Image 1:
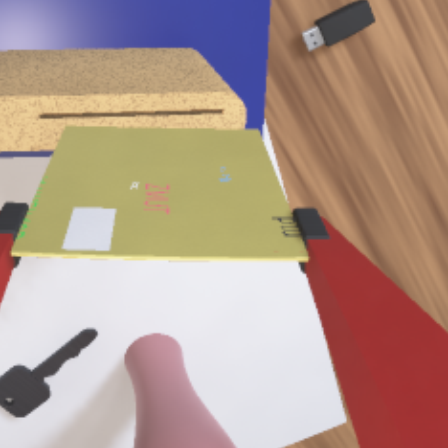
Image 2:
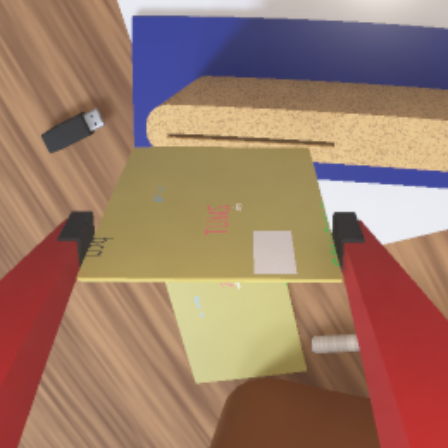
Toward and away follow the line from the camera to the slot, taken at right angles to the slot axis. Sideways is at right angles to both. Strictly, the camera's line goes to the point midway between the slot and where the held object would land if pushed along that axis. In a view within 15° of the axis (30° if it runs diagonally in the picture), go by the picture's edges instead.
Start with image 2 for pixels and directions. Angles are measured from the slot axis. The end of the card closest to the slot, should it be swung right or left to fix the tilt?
It should be swung right.
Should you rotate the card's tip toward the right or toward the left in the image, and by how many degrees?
Toward the right, 10°
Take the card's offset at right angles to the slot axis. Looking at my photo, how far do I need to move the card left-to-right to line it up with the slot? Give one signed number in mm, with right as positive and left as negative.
+7 mm
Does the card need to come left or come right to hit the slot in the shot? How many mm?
Right, 7 mm
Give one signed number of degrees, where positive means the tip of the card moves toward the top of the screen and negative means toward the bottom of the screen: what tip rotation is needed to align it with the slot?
-3
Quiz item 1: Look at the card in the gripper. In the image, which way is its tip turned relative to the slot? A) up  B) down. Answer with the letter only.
A
